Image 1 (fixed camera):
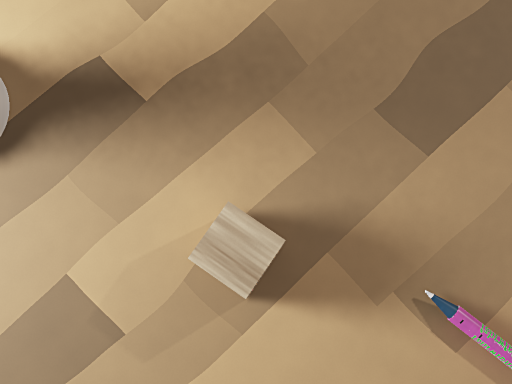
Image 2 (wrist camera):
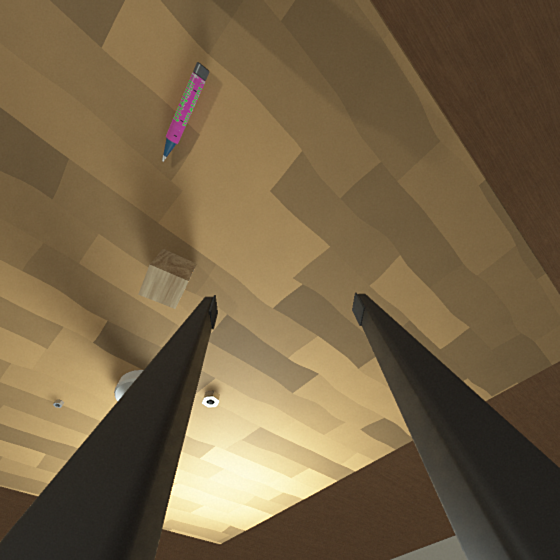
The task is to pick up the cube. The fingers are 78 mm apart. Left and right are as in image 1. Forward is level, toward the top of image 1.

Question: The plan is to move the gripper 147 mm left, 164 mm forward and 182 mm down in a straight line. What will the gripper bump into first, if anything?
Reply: Nothing
